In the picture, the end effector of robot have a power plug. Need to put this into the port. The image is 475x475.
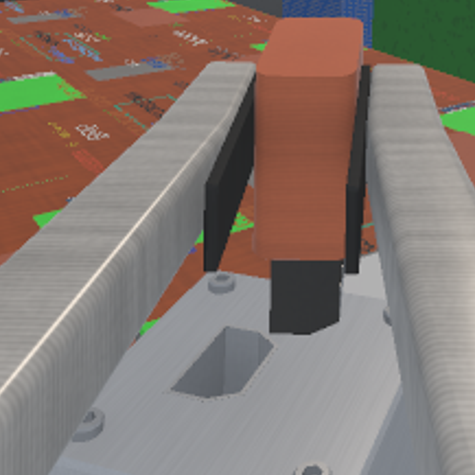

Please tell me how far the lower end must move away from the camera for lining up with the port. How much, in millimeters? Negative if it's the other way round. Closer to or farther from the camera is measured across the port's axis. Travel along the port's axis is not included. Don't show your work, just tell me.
5

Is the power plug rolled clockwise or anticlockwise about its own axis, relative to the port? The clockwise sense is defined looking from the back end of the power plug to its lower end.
Anticlockwise

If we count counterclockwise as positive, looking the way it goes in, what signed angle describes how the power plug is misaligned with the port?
16.0°

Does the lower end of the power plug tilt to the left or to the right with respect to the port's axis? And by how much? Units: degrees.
Right, 1.2°

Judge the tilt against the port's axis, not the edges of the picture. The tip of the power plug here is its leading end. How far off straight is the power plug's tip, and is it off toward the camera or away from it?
7.7°, away from the camera

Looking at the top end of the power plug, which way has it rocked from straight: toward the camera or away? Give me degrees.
Toward the camera, 7.7°

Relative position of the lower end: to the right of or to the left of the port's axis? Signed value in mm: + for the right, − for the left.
12

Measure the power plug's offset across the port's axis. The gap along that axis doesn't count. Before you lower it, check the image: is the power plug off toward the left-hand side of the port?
No
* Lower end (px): [310, 295]
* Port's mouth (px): [228, 362]
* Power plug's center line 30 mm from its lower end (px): [312, 91]
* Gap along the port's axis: 11 mm
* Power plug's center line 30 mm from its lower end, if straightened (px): [316, 82]
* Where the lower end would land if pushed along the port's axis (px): [308, 377]
